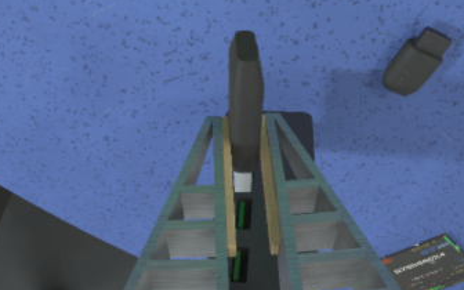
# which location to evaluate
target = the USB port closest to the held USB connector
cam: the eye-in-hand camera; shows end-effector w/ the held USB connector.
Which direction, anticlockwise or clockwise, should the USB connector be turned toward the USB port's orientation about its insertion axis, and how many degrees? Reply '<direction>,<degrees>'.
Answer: clockwise,7
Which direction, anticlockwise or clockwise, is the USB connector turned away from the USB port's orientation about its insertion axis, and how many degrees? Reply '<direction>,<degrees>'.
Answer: anticlockwise,7
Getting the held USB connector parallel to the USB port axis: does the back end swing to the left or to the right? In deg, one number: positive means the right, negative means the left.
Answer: -1
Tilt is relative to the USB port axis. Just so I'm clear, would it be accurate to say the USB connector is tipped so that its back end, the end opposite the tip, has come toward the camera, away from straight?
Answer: No
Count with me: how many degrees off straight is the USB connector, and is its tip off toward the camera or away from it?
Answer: 2 degrees, toward the camera.
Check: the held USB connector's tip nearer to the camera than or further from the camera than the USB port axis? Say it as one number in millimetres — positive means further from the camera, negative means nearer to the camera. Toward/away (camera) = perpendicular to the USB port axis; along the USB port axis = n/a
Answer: -0.6
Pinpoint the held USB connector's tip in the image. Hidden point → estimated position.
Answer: (241, 175)
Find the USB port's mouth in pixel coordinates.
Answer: (244, 213)
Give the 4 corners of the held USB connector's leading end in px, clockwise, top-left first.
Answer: (232, 160), (248, 159), (251, 192), (234, 192)
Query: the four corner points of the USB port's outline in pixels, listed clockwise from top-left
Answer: (238, 197), (252, 197), (250, 230), (235, 229)
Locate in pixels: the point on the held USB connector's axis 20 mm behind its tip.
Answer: (243, 126)
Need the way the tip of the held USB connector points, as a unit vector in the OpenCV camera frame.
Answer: [0.03, 0.79, 0.62]
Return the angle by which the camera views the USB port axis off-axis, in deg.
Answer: 32
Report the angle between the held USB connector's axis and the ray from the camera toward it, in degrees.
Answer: 39
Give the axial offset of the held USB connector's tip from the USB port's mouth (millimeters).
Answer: 21.2
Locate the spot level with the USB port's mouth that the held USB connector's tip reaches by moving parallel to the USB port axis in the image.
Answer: (240, 214)
